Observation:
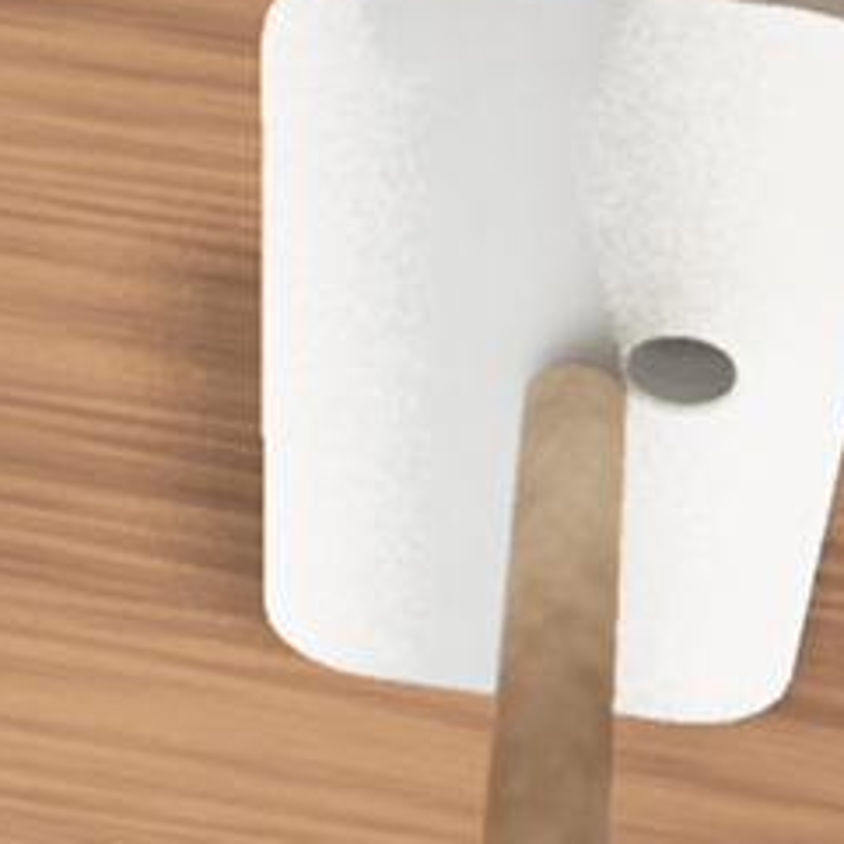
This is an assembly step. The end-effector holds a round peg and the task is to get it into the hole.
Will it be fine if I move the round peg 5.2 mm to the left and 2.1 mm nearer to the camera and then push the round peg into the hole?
No. That move goes the wrong way. Tilt the round peg's back end 5 degrees further from the camera, pivoting on its tip. Shift the round peg 5.2 mm to the right and 2.1 mm nearer to the camera. Then guide it straight in.
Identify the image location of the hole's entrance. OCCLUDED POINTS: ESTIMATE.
[681, 375]
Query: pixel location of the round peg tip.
[575, 396]
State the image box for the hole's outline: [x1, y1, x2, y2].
[625, 339, 738, 410]
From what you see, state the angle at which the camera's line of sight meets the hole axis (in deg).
54
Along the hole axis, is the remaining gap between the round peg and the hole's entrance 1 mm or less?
yes
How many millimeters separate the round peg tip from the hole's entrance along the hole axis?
0.4 mm
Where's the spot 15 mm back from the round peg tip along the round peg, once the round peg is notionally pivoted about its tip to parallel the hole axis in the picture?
[546, 685]
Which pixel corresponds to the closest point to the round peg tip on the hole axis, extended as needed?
[681, 381]
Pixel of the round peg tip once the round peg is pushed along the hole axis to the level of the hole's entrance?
[576, 390]
